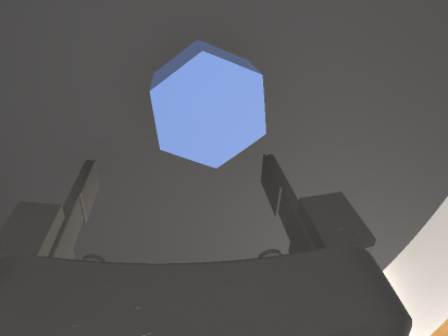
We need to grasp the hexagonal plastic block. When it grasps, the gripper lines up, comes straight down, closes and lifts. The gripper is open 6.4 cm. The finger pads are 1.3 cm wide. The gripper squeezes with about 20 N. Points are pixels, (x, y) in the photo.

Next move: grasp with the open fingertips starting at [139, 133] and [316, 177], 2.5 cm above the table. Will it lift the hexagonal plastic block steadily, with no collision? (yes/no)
no
